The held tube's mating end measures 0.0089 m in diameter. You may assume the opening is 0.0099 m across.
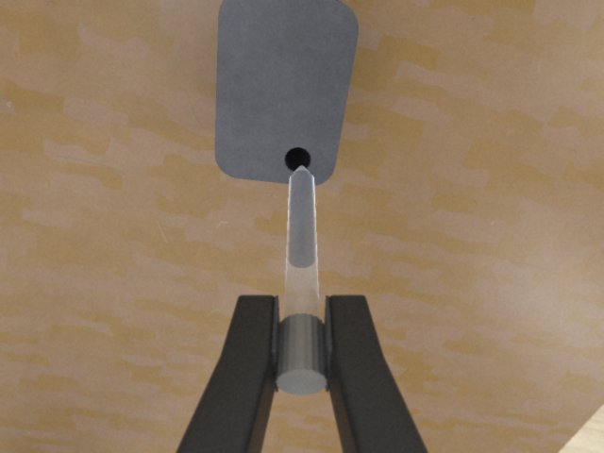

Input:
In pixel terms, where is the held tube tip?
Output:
[301, 168]

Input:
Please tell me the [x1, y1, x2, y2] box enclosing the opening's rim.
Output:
[285, 148, 310, 171]

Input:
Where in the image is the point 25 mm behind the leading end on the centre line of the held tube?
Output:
[301, 211]

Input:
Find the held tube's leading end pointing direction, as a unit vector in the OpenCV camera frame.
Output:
[0.00, -0.65, 0.76]

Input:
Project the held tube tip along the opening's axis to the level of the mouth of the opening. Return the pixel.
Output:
[301, 156]

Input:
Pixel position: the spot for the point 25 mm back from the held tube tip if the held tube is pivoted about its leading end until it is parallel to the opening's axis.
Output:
[303, 198]

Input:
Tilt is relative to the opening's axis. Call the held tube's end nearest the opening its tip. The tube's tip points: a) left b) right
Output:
b

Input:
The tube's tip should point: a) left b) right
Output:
a

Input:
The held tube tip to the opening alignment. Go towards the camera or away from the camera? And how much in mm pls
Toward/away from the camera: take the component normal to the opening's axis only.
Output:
1.4 mm away

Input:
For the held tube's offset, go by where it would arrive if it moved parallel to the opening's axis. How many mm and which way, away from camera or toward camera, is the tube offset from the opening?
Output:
1.4 mm toward the camera.

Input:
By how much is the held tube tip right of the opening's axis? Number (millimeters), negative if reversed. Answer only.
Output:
1.4

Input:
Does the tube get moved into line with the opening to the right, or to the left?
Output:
left

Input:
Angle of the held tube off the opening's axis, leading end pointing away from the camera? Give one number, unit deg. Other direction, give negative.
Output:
-11.0

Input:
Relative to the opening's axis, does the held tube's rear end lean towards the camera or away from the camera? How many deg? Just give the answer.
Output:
11.0 deg away

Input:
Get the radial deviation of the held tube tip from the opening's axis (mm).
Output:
2.0
